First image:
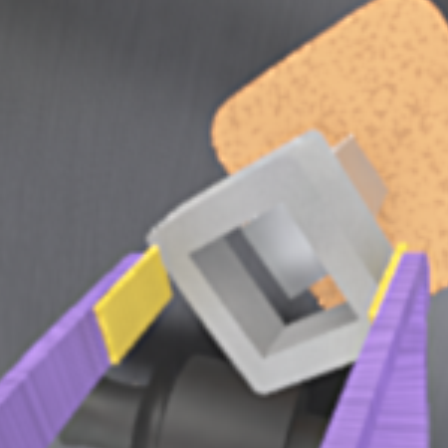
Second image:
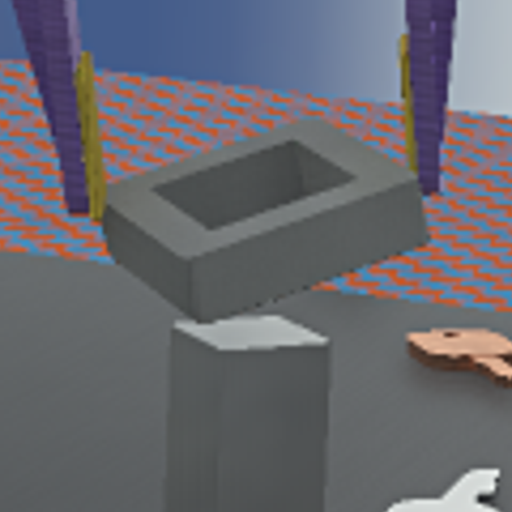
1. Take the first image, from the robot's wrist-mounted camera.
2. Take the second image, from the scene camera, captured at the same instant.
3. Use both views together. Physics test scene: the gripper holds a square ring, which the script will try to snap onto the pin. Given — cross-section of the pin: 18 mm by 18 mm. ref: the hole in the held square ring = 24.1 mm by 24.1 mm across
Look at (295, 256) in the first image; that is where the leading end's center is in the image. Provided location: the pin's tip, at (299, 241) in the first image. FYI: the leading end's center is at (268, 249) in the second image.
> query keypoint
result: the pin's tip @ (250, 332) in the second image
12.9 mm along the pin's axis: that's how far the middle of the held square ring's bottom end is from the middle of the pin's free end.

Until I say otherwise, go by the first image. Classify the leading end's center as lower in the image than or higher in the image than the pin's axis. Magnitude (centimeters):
0.10 cm higher

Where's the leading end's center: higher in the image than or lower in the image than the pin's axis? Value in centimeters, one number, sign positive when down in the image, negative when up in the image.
-0.10

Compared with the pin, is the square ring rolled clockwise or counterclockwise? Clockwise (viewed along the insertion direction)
Clockwise

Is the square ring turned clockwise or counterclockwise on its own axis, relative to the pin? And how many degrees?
4° clockwise

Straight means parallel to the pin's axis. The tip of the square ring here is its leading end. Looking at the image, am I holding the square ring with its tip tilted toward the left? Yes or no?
No

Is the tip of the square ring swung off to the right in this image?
Yes.

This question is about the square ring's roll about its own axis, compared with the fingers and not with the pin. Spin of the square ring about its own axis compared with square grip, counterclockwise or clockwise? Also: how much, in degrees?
26° counterclockwise

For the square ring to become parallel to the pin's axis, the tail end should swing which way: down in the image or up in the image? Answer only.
Up
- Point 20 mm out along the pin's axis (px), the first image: (276, 274)
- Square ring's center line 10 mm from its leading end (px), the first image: (272, 284)
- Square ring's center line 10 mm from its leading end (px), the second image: (254, 188)
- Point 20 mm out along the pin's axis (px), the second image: (255, 203)
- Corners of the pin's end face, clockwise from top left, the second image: (170, 323), (277, 315), (331, 342), (222, 350)
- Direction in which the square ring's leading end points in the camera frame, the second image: [0.13, 0.89, 0.43]
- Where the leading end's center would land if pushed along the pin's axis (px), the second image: (265, 332)
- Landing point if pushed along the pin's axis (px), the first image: (309, 236)
